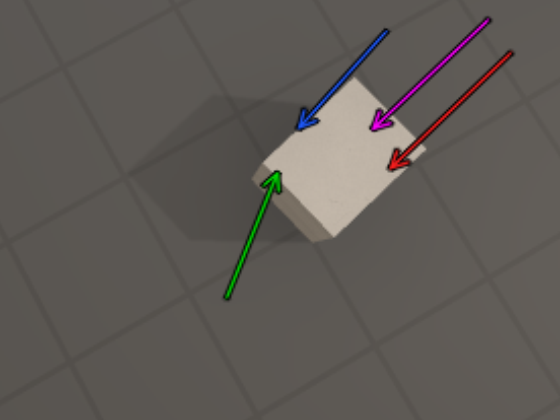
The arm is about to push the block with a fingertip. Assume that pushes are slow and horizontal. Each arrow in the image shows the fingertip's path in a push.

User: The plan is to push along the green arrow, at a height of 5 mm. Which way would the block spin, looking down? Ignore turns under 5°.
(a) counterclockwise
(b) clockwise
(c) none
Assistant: b

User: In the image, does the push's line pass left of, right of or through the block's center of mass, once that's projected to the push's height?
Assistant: Left of it

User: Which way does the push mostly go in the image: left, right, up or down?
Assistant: up
